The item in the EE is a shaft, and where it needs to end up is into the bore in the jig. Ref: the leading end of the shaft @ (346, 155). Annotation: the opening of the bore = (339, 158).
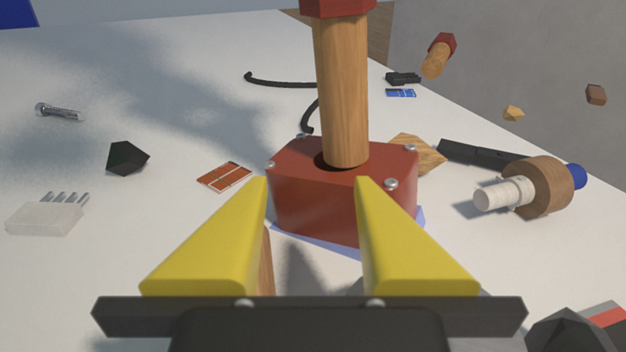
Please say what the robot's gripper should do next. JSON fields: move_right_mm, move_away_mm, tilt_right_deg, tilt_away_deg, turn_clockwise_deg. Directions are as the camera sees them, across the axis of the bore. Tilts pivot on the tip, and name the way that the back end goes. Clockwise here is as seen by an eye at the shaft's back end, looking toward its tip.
{"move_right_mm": -3.8, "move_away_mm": -0.5, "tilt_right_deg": -1, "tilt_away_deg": 2, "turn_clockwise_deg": 0}
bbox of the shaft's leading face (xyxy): [323, 145, 368, 167]
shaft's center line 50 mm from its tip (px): (341, 65)
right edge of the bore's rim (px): (366, 156)
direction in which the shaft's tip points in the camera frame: [0.10, 0.84, 0.54]
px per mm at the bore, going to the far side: 0.9
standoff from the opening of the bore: 0.9 mm
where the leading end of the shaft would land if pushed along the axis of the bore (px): (346, 157)
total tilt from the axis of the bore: 2°
